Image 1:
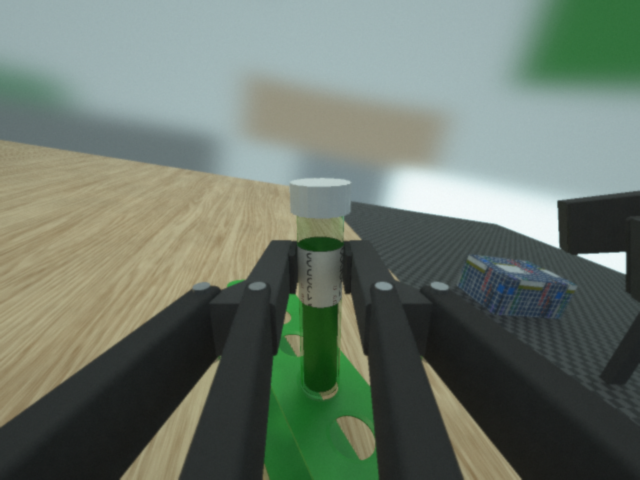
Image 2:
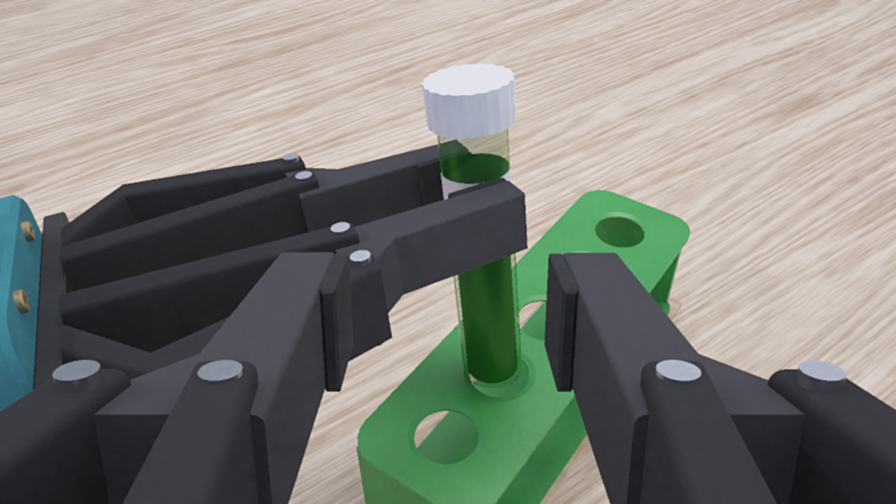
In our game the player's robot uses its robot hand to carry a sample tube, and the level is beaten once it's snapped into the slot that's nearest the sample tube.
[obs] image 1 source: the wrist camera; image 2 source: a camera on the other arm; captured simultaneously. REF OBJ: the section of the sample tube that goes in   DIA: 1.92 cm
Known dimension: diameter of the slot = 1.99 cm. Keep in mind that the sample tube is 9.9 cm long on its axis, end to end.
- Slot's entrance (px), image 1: x=319, y=381
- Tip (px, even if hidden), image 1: x=320, y=381
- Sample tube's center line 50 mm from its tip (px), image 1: x=320, y=293
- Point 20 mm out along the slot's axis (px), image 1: x=326, y=349
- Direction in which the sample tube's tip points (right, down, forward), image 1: [0.00, 0.95, 0.33]
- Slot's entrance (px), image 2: x=499, y=372
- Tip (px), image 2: x=493, y=370
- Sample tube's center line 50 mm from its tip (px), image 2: x=481, y=240
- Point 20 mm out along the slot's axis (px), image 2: x=501, y=331
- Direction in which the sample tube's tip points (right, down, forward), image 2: [0.10, 0.84, 0.53]
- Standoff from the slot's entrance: 0.24 cm
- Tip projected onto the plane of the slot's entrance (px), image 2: x=492, y=374
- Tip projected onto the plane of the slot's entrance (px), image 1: x=319, y=385
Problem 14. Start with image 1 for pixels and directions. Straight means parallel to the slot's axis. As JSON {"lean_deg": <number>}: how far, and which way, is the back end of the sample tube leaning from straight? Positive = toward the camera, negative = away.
{"lean_deg": 3}
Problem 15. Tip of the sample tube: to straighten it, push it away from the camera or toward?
Toward
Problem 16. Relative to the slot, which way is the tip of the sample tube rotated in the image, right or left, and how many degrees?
Right, 10 degrees
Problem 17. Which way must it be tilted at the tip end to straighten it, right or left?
left
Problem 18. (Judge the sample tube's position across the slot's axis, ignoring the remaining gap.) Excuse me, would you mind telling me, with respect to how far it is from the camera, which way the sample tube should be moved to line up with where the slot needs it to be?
Farther from the camera
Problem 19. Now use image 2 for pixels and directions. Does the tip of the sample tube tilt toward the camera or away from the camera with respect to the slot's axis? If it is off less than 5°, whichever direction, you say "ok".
Toward
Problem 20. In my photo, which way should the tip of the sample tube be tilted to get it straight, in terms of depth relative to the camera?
Away from the camera
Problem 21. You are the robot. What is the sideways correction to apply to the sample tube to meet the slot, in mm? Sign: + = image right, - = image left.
+2.1 mm
